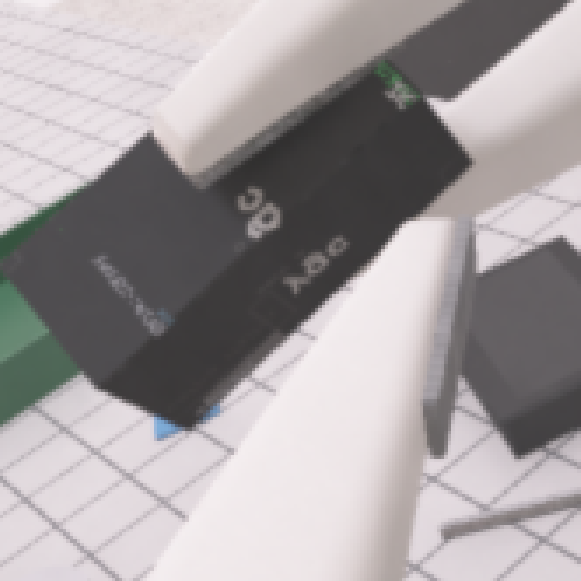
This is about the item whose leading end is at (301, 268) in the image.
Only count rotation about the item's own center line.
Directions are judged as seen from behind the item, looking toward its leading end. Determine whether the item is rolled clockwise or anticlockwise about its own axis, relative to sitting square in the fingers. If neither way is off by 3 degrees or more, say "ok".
clockwise
